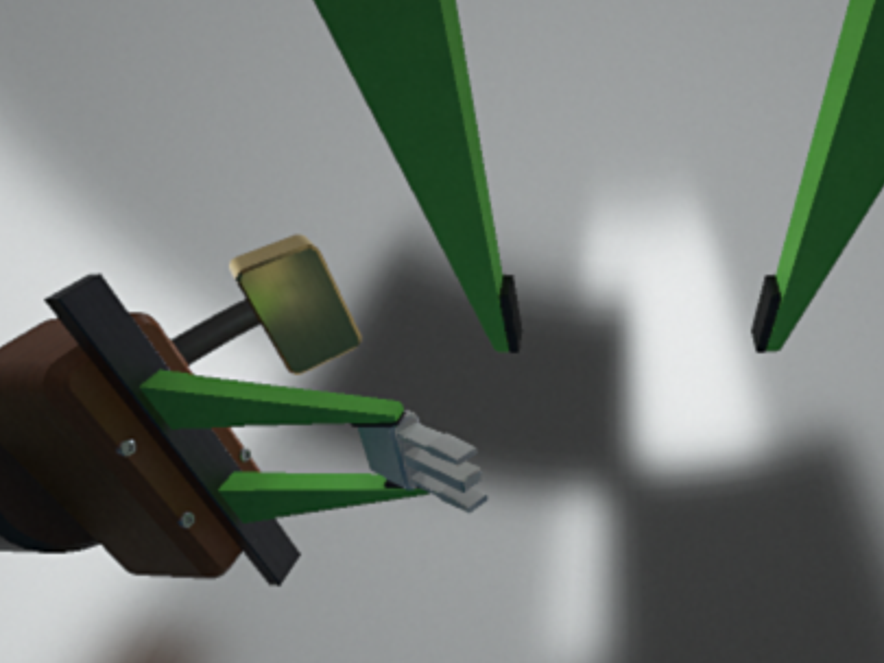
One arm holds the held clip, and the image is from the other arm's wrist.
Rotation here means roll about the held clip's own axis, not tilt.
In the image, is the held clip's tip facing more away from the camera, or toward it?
Toward
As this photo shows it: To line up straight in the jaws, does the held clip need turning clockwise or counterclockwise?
Counterclockwise
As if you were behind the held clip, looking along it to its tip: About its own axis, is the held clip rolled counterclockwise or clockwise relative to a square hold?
Counterclockwise
